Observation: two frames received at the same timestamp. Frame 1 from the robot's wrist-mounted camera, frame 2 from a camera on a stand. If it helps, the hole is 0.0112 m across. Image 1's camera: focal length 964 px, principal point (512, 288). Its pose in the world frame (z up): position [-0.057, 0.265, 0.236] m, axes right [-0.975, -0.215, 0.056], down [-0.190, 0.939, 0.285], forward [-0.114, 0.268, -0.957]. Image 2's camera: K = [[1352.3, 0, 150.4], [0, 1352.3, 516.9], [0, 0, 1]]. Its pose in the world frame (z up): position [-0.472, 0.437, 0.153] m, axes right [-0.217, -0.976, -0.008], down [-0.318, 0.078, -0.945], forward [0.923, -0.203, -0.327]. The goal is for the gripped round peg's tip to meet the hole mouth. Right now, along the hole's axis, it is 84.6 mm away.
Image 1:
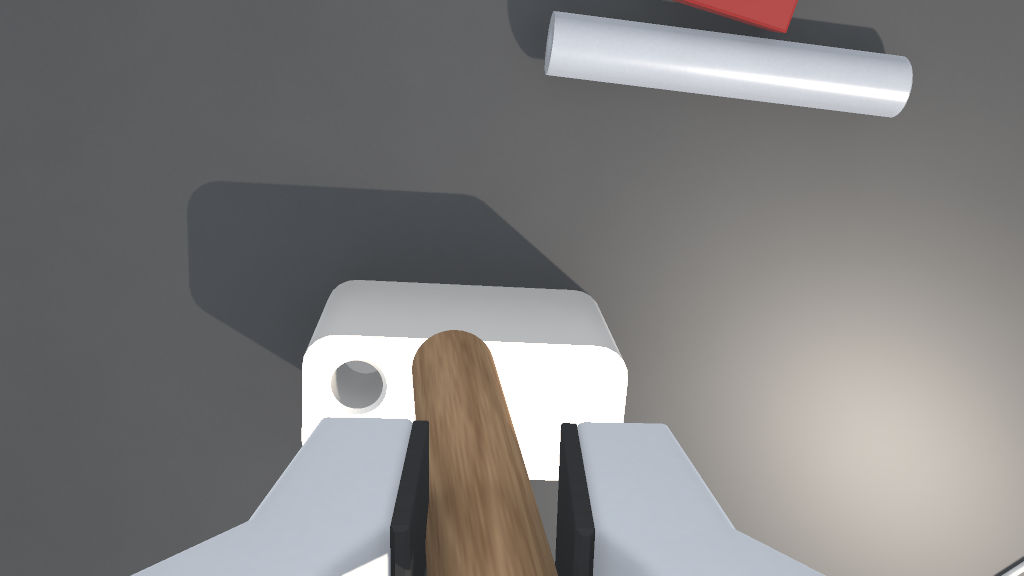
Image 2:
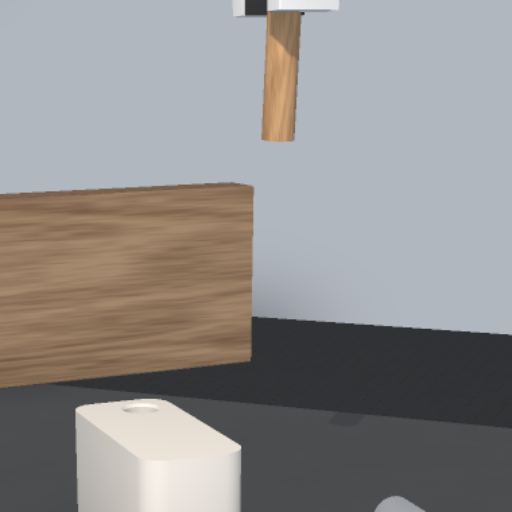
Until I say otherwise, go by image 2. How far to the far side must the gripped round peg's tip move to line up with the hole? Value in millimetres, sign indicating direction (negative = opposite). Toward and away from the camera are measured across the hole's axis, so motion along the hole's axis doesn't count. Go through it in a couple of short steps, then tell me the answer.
Image 2: leading end at (277, 139), hole at (141, 408)
Image 1: leading end at (453, 368), hole at (356, 386)
Let g be the gap along the axis, d the offset away from image 2's camera, and s the offset to the right in image 2
s ≈ 42.5 mm
In image 2 it looks 80.8 mm out along the axis: 0.97 g + 0.25 d - 0.01 s = 80.8
In image 1 it looks 10.8 mm across the axis (right is positive): -0.98 d + 0.2 s = 10.8
Solving: g = 84.3 mm, d = -2.3 mm
=> 2.3
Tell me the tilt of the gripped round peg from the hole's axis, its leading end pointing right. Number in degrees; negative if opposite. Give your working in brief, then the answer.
Leading end at (277, 139)
30 mm back along its center line: (283, 34)
If it were straight, that would be at (280, 34)
The difference has a component of 2.7 px right
At about 3.4 px/mm, that's 2.7 / 3.4 = 0.8 mm
Its back end leans asin(0.8 / 30) = 2° that way, so its leading end points left
=> -2
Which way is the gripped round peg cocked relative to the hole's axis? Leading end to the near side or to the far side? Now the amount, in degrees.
Far side, 4°
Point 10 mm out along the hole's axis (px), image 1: (351, 405)
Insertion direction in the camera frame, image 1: [-0.06, -0.29, 0.96]
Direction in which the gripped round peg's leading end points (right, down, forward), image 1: [-0.13, -0.29, 0.95]
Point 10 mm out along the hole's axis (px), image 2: (140, 378)
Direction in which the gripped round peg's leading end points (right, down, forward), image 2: [-0.02, 0.92, 0.39]
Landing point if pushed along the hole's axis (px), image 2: (271, 410)
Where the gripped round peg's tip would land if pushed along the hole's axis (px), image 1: (454, 218)
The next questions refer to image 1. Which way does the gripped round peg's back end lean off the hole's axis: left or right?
Right
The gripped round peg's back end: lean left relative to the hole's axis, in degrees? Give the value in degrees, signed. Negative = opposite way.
-4
